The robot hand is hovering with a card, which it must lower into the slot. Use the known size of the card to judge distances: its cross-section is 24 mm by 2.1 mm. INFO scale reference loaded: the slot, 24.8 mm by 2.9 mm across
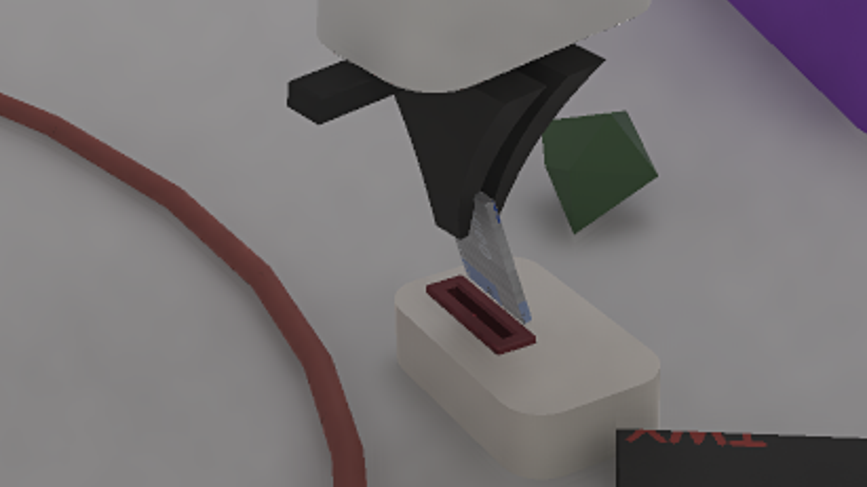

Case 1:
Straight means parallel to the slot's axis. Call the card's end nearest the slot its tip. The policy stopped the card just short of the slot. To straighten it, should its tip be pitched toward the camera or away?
Its tip should be pitched toward the camera.

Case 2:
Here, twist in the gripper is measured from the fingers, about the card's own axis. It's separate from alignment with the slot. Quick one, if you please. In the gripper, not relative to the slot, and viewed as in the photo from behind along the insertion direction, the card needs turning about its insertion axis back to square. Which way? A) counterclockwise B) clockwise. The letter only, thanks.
A

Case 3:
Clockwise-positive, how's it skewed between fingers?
+17°

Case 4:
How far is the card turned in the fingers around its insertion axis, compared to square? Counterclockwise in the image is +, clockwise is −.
-17°

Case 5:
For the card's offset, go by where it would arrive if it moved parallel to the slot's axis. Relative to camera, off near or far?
Near

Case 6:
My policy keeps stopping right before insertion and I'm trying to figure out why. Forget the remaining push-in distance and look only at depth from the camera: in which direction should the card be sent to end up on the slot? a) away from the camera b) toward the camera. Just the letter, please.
a

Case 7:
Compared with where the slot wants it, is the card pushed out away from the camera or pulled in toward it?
Pulled in

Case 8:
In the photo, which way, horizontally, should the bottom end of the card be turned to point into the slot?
Left

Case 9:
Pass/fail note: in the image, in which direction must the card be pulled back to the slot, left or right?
Left

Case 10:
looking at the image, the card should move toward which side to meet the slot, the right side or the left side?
the left side
